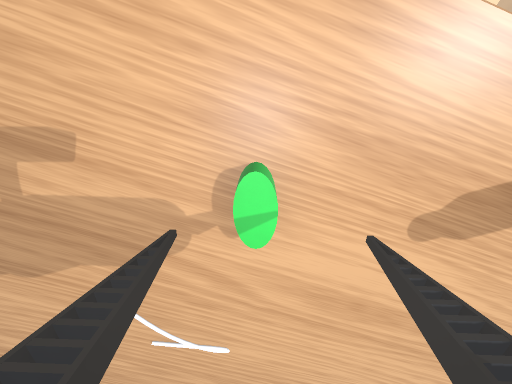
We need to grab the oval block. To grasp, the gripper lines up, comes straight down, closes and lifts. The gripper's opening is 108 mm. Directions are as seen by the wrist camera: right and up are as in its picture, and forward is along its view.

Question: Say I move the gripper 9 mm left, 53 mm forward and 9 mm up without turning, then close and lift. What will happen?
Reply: The fingers miss it, and close on air.

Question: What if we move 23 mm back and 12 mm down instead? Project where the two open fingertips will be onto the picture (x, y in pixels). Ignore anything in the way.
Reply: (159, 267) and (390, 274)

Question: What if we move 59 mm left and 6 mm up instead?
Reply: (73, 221) and (262, 227)

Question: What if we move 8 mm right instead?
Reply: (190, 232) and (380, 238)

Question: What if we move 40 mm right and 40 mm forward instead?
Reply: (248, 222) and (393, 227)
